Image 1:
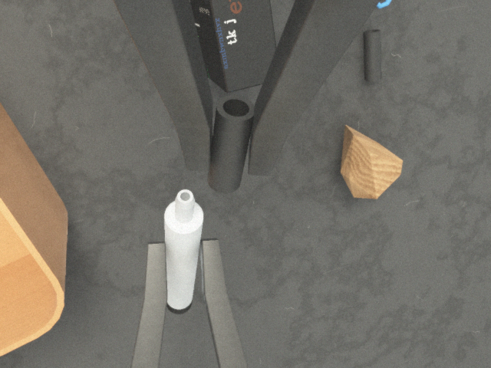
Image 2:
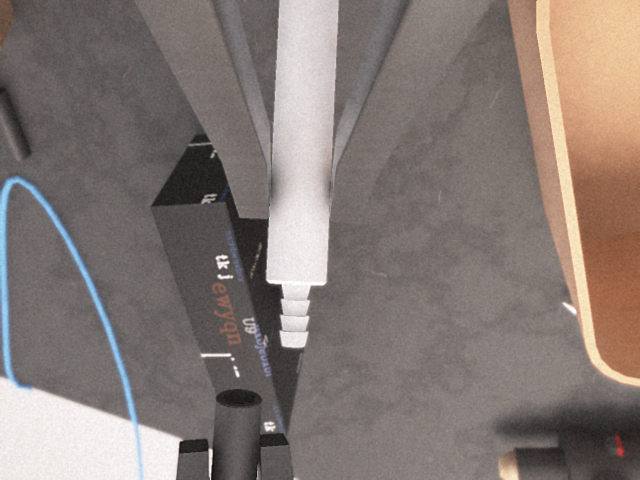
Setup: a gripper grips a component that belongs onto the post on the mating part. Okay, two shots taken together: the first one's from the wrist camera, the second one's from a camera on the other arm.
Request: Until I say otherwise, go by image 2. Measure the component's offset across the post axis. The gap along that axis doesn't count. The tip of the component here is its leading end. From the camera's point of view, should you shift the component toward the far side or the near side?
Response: The far side
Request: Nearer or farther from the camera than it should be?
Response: nearer
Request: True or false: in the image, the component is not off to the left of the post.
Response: False
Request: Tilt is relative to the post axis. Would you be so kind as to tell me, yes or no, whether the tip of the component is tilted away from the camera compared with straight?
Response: No
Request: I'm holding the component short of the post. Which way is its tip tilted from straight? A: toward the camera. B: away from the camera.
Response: A
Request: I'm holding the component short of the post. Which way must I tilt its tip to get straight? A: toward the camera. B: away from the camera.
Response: B
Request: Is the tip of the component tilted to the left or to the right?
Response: The tip is tilted to the right.
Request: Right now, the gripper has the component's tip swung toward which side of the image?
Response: Right
